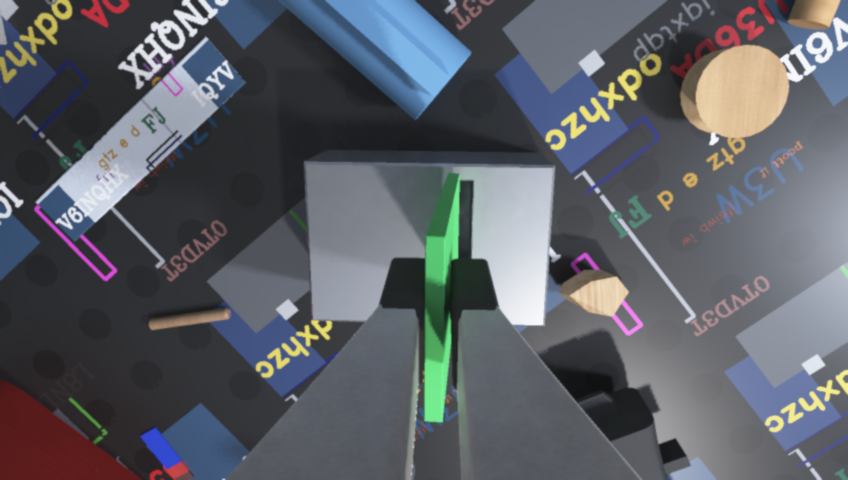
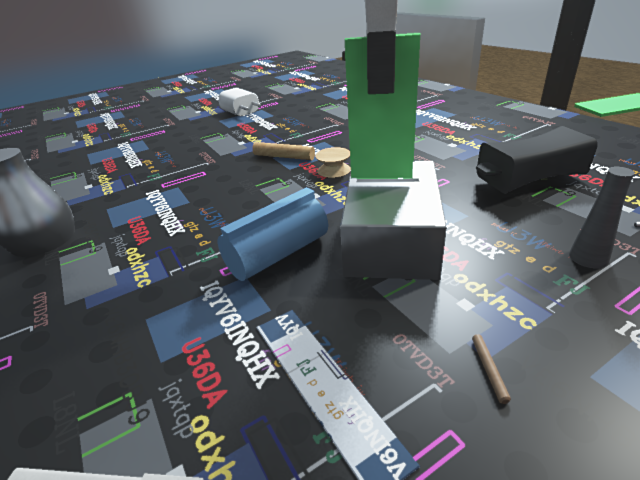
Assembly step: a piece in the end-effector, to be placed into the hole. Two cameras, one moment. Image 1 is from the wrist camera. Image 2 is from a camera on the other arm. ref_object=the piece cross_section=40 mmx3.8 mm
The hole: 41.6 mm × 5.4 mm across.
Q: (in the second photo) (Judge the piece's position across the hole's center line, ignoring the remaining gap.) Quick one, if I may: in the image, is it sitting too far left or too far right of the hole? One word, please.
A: left

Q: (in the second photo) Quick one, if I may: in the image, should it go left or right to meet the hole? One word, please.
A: right

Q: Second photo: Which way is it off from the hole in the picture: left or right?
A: Left

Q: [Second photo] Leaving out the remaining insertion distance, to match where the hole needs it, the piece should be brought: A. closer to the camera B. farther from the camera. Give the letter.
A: B

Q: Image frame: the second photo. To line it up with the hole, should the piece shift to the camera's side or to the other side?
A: the other side

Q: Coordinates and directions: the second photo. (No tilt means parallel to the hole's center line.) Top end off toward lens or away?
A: toward

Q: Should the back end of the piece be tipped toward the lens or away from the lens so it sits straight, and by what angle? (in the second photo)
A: Away from the lens, 2°
